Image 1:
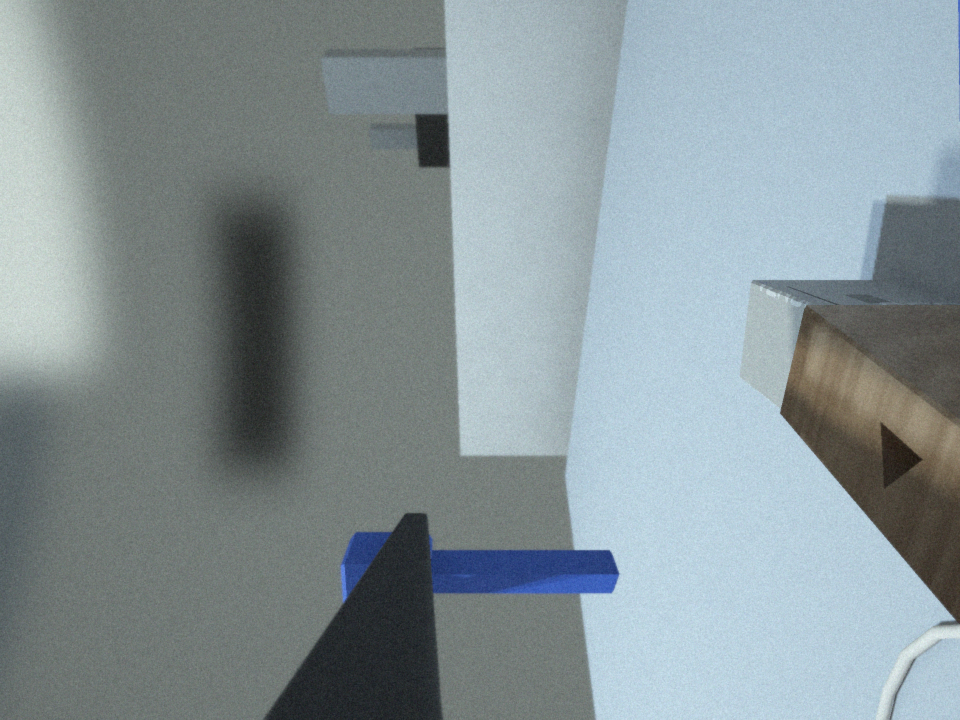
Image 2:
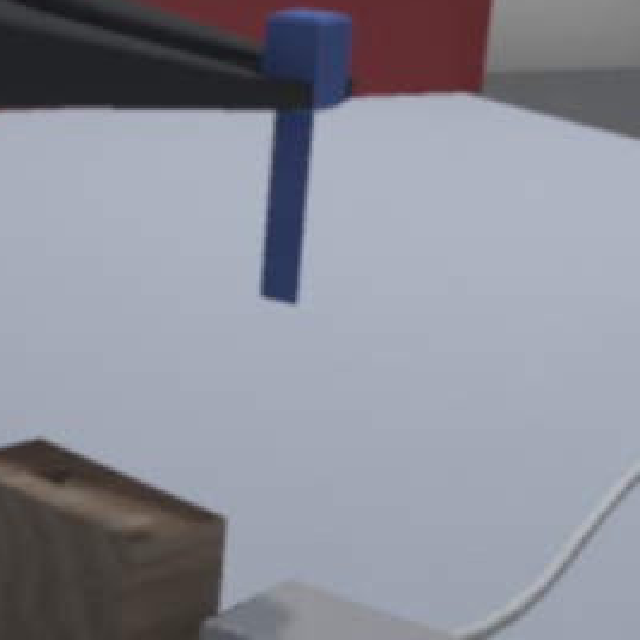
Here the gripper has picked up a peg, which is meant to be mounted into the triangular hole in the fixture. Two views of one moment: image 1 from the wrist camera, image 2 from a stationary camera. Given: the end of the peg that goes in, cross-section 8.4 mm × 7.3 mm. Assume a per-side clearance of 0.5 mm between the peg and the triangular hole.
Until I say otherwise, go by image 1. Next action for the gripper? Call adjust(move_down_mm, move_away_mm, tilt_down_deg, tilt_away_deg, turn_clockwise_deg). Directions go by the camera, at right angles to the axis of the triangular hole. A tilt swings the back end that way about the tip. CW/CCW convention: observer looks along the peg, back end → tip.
adjust(-18.8, -40.2, 0, 0, 10)
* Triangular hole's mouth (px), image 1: (894, 456)
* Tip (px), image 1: (615, 572)
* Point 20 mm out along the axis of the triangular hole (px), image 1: (756, 456)
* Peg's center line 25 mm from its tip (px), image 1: (490, 572)
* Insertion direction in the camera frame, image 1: [1.00, 0.00, -0.01]
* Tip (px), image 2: (284, 299)
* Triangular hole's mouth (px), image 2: (54, 475)
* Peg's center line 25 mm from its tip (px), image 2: (296, 170)
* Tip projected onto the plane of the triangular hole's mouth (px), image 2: (269, 462)
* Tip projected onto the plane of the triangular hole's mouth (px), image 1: (782, 572)
